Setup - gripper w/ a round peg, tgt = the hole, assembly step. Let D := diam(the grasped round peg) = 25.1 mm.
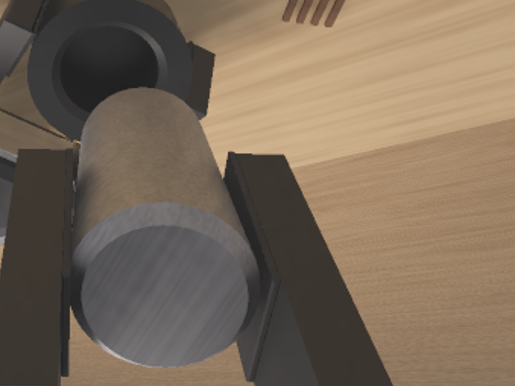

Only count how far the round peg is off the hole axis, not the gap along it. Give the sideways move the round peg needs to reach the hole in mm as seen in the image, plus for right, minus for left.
-5.1 mm
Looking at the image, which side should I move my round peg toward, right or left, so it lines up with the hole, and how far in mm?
Left, 5.1 mm
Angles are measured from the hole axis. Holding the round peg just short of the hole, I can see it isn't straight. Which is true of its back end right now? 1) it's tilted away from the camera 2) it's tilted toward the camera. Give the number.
2
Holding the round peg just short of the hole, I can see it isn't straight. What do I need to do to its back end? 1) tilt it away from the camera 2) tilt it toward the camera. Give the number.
1
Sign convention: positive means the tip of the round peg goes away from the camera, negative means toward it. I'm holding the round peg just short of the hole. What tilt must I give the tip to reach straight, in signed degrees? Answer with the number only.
-8
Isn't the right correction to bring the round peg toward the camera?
Yes
